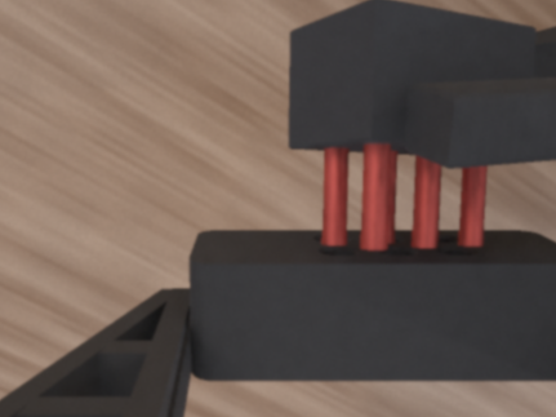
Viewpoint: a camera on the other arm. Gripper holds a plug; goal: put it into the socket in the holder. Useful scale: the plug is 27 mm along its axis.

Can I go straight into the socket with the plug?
Not yet. Swing the plug's rear end 9° to the near side, pivoting on its leading end. Turn it 29° clockwise, as seen from its rear end. Move the plug 1.5 mm left and 6.9 mm to the far side. Then slide it straight in.
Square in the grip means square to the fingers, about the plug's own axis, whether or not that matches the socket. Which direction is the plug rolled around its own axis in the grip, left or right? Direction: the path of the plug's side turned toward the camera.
right
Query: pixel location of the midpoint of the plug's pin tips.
(402, 244)
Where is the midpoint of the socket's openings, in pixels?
(391, 244)
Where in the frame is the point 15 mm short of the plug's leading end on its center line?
(407, 126)
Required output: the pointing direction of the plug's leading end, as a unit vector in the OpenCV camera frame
[-0.01, 0.99, 0.13]
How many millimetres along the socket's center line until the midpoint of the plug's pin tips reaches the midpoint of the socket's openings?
1.6 mm
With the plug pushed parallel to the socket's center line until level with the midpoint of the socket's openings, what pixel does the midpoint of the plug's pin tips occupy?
(402, 256)
